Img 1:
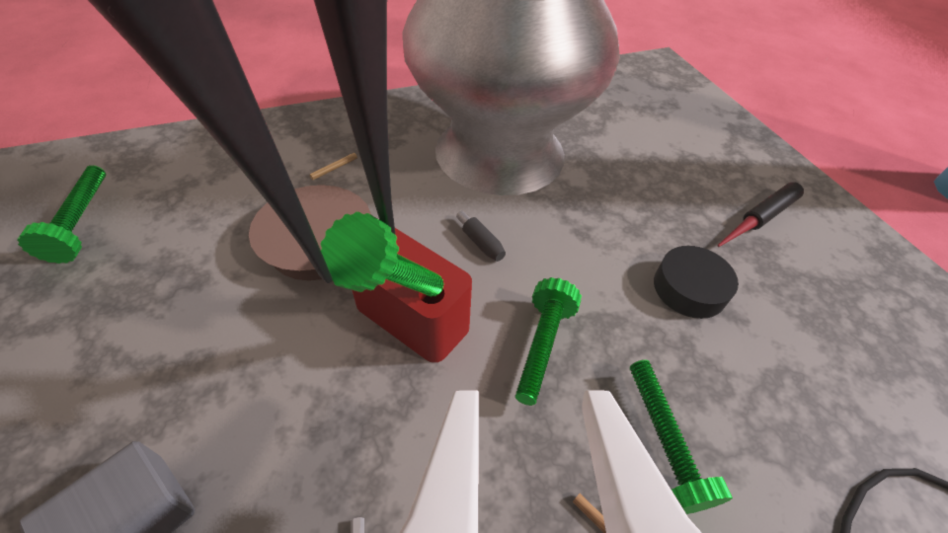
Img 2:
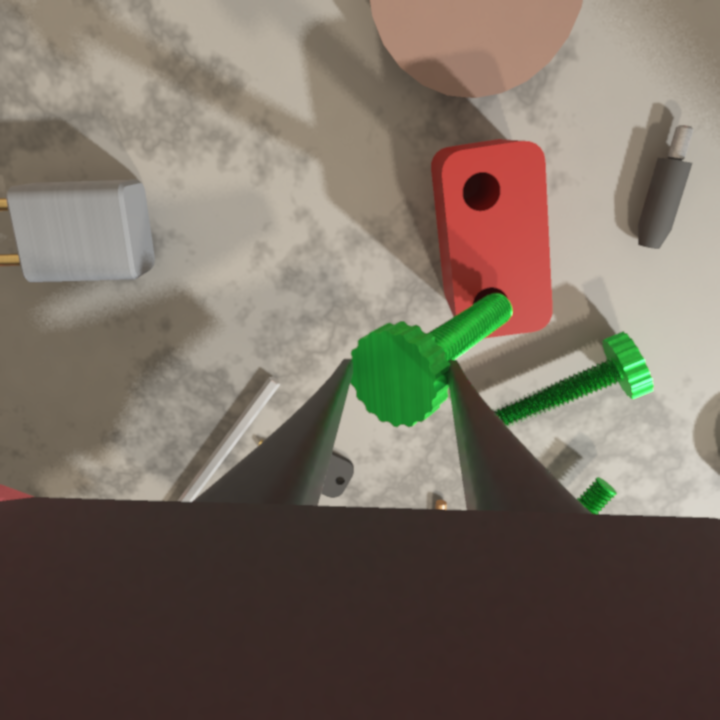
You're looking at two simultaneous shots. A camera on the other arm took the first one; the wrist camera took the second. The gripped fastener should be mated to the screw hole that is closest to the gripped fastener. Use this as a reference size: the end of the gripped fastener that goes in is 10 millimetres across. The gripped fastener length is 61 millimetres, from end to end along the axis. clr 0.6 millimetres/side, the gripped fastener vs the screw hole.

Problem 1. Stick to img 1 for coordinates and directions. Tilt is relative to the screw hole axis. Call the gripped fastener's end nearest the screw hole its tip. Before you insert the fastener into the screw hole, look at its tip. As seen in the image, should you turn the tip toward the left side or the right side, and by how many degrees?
The left side, 23 degrees
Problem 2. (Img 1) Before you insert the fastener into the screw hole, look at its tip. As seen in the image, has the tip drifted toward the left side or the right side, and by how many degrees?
The right side, 23 degrees
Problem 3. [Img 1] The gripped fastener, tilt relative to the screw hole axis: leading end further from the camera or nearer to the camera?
further
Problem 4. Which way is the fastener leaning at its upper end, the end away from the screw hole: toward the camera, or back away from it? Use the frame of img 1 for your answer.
Toward the camera
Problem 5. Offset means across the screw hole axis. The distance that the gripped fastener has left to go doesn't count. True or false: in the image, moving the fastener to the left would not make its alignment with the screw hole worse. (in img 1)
True
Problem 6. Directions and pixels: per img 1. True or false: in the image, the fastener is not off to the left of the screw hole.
True
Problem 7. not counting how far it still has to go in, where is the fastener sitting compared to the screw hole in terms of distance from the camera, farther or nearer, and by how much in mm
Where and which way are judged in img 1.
farther, 1 mm
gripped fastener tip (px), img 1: (433, 285)
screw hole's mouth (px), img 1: (431, 293)
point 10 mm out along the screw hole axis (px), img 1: (430, 279)
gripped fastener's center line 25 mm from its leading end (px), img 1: (406, 273)
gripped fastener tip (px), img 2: (497, 308)
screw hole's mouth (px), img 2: (490, 304)
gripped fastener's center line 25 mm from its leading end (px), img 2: (461, 333)
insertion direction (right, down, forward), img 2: [0.02, -0.34, 0.94]
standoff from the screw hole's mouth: 5 mm
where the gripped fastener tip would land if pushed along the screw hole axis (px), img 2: (494, 304)
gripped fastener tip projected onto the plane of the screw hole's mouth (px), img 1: (433, 291)
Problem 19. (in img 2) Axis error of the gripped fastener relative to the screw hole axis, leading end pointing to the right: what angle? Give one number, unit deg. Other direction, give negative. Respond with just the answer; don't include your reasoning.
33
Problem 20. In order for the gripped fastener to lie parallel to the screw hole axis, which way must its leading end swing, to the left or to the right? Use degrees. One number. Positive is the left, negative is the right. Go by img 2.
33
